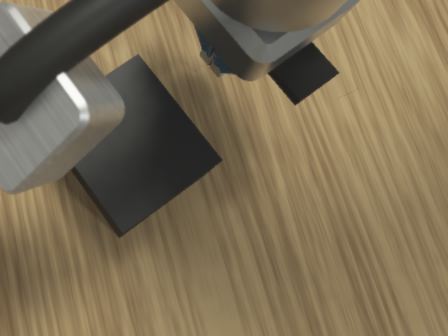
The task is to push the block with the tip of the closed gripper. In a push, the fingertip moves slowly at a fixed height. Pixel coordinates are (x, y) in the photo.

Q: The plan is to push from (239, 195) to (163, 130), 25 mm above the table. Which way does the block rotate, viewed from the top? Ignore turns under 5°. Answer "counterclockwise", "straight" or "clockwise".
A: counterclockwise
